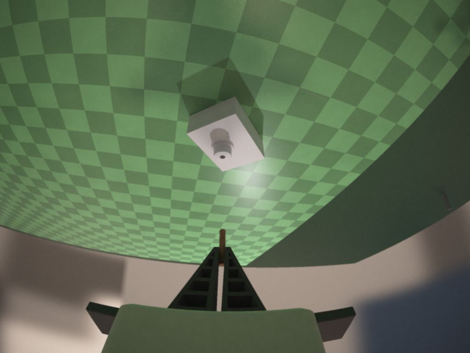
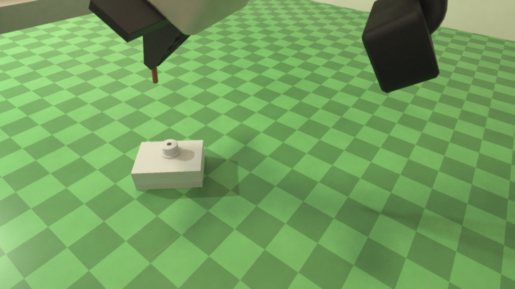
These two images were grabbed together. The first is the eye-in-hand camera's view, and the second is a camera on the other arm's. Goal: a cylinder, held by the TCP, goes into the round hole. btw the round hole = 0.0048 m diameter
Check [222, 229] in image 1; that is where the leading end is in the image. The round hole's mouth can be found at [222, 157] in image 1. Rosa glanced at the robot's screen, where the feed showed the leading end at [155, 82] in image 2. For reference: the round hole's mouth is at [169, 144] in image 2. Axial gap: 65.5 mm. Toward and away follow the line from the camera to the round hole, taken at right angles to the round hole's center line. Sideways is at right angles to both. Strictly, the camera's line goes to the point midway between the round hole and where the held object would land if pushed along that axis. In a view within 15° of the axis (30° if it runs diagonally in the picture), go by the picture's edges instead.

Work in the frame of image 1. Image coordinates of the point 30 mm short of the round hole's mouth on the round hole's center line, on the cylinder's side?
[222, 187]
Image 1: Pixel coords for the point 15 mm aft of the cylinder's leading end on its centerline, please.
[222, 249]
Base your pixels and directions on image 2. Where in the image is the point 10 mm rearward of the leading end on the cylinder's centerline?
[154, 71]
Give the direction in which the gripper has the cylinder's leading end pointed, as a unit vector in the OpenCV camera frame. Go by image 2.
[-0.14, 0.75, 0.65]
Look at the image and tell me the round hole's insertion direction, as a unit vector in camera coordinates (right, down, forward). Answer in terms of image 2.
[-0.03, 0.77, 0.64]
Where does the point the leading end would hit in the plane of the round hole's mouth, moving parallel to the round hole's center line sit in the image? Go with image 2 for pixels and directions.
[168, 144]
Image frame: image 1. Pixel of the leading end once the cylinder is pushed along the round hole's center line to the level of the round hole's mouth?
[223, 157]
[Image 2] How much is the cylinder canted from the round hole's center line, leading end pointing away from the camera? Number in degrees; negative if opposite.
+3.8
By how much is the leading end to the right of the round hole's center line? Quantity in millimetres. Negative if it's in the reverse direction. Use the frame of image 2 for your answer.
-0.5
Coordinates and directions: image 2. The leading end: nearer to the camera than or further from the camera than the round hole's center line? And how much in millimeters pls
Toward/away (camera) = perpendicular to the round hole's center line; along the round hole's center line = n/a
0.5 mm nearer
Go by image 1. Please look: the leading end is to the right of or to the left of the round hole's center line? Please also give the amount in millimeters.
0.7 mm right
